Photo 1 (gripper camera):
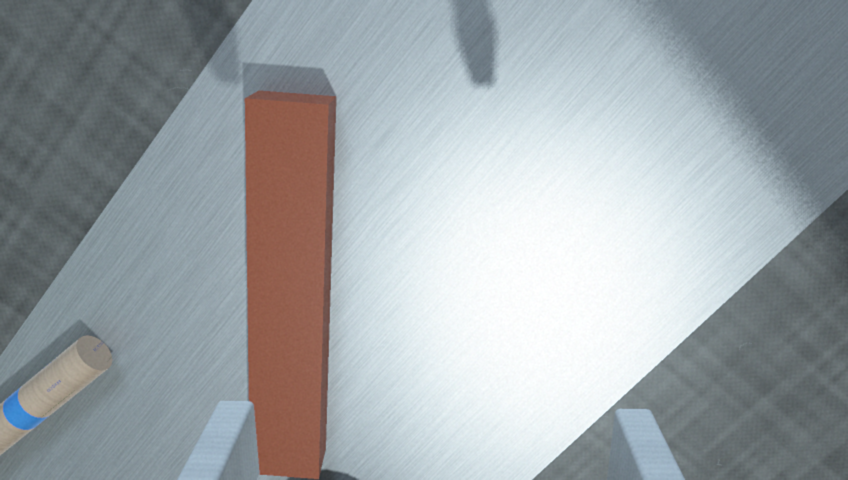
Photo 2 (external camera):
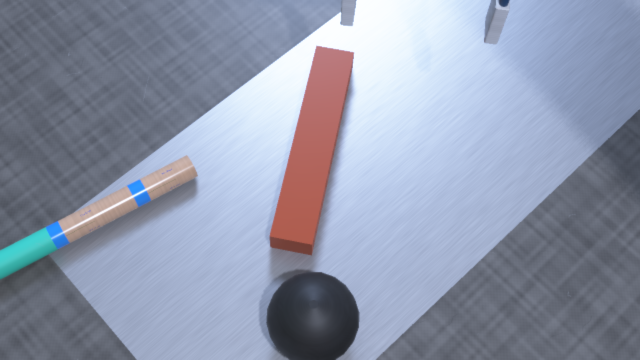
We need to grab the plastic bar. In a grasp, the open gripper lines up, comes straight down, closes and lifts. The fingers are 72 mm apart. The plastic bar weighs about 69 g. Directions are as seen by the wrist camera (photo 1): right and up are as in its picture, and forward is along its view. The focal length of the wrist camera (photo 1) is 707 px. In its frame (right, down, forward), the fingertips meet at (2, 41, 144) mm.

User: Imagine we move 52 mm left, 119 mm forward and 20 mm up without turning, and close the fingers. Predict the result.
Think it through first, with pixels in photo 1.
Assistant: Open fingertips: (193, 294) and (386, 297)
Their height above the table: 10 mm
Way in: clear.
The fingers overlap it by 9 mm from their tips.
Width at the pads: 27 mm
Once gripped, the pads press on it head-on.
Weight: about 69 g
Center of mass: (290, 296), 1 mm horizontally from the middle of where it's gripped
The pads can hold that.
Answer: It's held firmly, and lifts cleanly.
